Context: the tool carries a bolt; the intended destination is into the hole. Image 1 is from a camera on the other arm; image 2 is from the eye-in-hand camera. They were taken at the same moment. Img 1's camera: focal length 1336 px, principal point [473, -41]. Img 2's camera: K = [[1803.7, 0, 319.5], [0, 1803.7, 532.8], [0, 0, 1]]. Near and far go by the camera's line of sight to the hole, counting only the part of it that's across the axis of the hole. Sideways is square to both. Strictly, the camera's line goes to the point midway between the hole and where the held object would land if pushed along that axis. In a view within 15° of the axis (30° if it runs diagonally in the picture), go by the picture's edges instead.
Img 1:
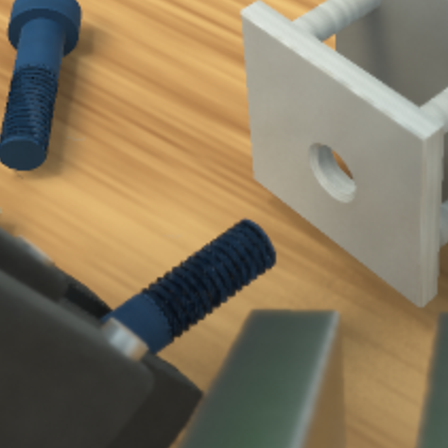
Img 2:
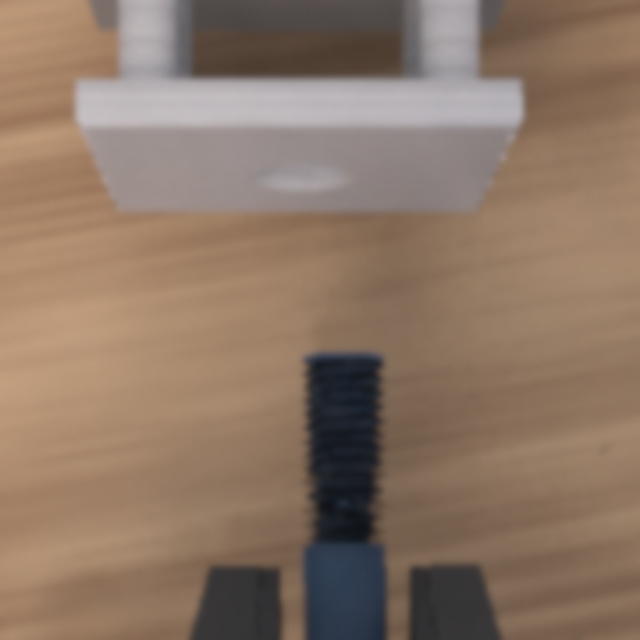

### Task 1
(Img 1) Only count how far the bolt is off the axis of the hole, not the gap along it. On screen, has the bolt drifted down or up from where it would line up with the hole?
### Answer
Down
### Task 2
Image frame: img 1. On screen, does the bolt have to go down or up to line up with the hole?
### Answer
Up
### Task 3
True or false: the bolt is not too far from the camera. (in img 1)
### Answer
True
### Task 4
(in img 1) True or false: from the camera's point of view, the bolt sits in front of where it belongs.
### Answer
True
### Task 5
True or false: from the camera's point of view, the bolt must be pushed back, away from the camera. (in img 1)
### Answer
True
